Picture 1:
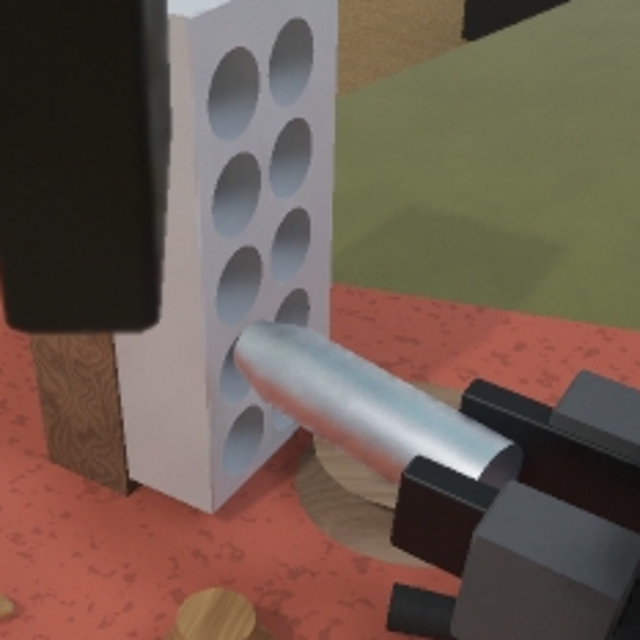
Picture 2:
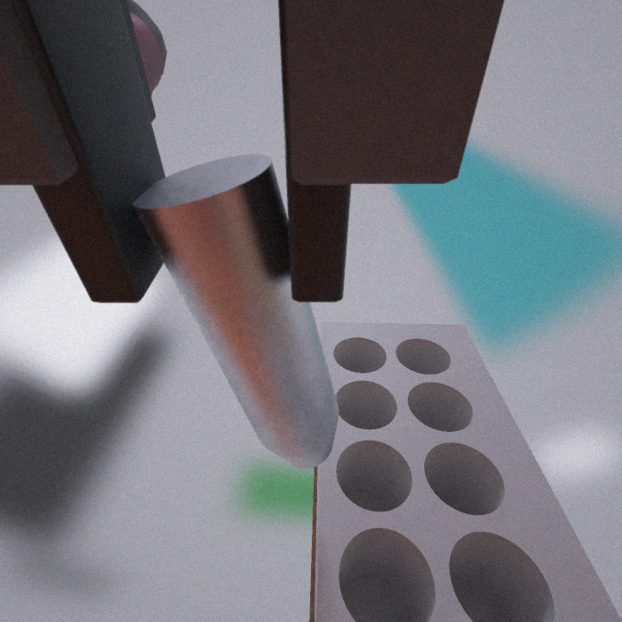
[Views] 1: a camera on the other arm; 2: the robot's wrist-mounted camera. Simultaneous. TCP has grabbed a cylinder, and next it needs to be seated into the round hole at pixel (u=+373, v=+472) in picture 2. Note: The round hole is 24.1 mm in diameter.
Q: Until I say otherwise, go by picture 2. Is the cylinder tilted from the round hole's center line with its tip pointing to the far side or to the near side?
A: far side

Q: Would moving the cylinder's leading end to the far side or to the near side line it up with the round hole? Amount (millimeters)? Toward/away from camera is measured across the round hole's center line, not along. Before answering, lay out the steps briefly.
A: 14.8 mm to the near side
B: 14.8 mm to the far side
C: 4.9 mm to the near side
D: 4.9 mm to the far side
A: Picture 2: tip at (307, 443), round hole at (373, 472)
Picture 1: tip at (253, 345), round hole at (239, 286)
Let g be the gap along the axis, d the offset away from picture 2's camera, and s the offset to the right in picture 2
s ≈ -20.5 mm
In picture 2 it looks 2.7 mm out along the axis: 0.52 g + 0.84 d + 0.13 s = 2.7
In picture 1 it looks 8.1 mm out along the axis: 0.87 g - 0.23 d + 0.43 s = 8.1
Solving: g = 18.2 mm, d = -4.9 mm
Final answer: D
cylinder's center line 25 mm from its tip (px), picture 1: (322, 386)
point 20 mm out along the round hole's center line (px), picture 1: (299, 304)
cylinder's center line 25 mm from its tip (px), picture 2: (285, 387)
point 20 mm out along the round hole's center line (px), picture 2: (380, 434)
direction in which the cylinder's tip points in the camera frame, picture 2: [0.21, 0.78, 0.59]
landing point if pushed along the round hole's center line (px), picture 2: (308, 478)
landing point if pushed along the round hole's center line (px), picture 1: (198, 326)

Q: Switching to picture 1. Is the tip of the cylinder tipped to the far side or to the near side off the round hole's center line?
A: far side

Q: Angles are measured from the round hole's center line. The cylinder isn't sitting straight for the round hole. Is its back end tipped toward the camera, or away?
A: Toward
